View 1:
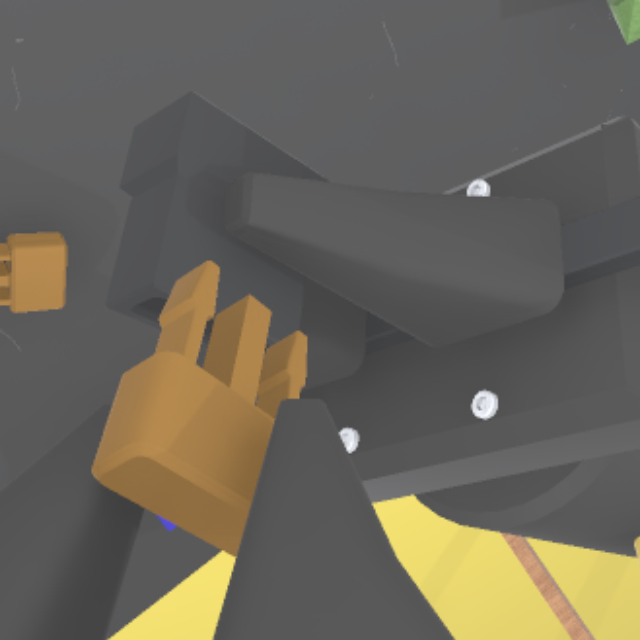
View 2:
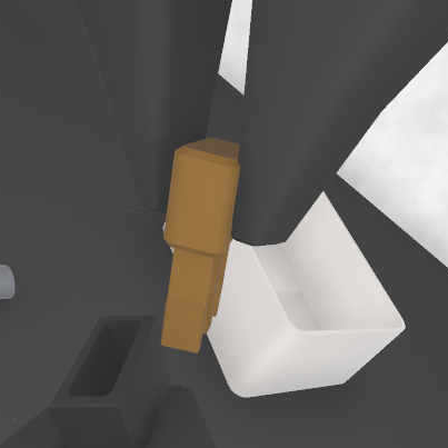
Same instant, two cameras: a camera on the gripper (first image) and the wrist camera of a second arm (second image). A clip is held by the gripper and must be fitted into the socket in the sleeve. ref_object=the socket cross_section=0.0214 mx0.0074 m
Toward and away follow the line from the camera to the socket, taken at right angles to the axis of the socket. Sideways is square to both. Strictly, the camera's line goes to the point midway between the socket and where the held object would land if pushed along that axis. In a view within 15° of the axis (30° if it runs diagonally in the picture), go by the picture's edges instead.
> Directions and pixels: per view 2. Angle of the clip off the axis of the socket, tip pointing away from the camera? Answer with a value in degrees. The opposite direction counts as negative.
-6.5

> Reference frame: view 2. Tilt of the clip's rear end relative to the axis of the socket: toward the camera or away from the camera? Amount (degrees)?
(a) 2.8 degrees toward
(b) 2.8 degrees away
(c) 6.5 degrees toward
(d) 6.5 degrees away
d

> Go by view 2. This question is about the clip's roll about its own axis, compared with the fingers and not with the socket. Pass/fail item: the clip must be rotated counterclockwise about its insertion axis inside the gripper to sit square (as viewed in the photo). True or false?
False

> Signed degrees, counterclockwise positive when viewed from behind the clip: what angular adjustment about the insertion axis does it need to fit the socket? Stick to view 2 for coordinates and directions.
+2.4

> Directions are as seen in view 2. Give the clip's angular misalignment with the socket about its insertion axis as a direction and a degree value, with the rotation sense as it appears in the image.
clockwise 2.4 deg

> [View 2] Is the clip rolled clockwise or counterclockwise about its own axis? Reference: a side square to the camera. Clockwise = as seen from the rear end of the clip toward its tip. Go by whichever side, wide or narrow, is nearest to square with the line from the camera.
clockwise
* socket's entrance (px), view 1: (204, 330)
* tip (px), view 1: (244, 310)
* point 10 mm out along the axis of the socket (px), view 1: (193, 392)
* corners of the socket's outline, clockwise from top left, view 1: (126, 309), (157, 295), (276, 348), (245, 360)
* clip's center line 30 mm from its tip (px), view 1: (204, 496)
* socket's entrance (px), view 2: (107, 355)
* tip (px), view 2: (191, 327)
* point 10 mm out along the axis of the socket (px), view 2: (92, 309)
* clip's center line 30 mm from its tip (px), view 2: (218, 161)
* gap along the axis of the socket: 2.9 mm
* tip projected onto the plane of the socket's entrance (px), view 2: (193, 340)
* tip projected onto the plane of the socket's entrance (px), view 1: (247, 291)

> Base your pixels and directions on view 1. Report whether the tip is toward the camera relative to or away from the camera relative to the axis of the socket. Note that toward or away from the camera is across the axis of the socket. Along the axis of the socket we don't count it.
toward
